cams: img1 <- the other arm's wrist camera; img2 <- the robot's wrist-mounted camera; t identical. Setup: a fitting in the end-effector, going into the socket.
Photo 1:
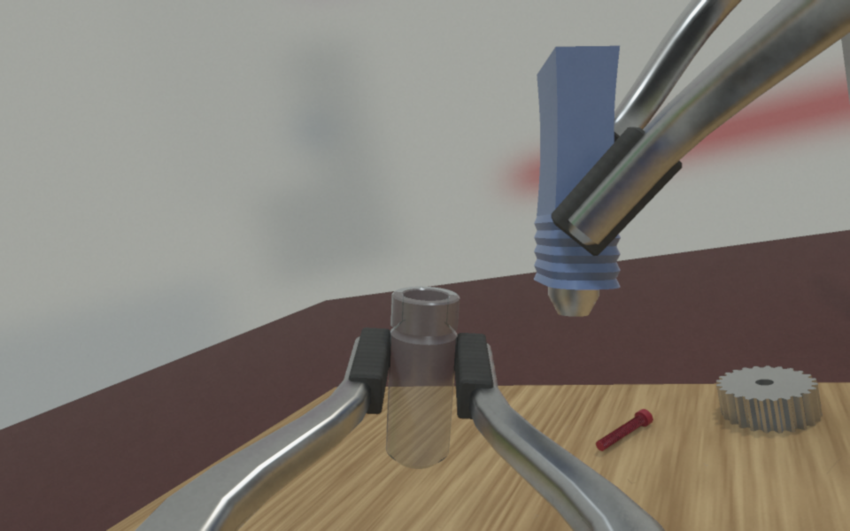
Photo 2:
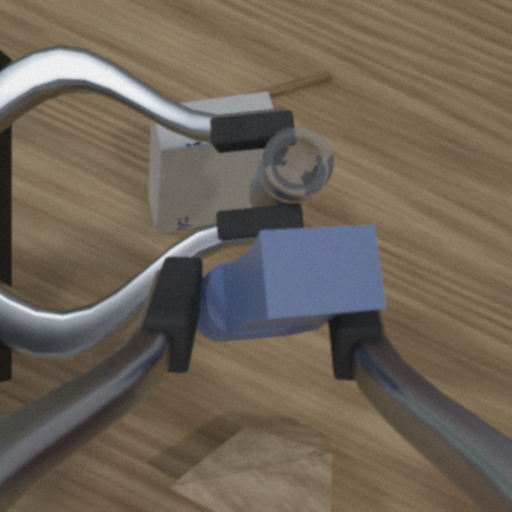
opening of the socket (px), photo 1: (426, 294)
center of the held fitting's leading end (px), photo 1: (573, 313)
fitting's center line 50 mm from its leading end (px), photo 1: (574, 64)
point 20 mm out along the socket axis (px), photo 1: (430, 207)
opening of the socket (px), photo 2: (298, 160)
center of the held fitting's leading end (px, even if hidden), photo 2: (247, 306)
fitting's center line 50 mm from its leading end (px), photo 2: (322, 270)
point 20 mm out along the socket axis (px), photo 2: (314, 136)
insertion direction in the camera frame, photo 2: [-0.12, 0.23, 0.97]
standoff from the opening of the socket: 1.1 mm
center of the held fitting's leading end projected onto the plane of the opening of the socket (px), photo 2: (247, 307)
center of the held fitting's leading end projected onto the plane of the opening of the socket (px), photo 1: (572, 318)
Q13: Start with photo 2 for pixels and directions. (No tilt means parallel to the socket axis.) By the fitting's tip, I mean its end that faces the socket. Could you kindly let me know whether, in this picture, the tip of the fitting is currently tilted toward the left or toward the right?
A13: The tip is tilted toward the left.
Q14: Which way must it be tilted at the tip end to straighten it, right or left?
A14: right
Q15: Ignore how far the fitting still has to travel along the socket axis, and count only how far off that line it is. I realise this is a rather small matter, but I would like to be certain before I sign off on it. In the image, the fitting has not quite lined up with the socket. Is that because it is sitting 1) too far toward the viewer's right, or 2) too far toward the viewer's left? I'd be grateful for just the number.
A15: 2
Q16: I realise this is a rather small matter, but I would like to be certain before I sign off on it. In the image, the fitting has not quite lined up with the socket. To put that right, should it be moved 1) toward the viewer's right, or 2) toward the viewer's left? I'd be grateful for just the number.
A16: 1
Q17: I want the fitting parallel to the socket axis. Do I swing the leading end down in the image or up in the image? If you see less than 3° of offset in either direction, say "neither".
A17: up
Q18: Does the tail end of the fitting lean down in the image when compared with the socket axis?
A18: no
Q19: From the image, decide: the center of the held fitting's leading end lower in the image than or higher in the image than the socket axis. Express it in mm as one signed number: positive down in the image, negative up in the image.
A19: 31.5
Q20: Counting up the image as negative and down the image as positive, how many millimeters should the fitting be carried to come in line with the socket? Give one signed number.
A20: -31.5 mm
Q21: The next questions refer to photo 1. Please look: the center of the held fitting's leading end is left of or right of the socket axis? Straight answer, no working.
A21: right
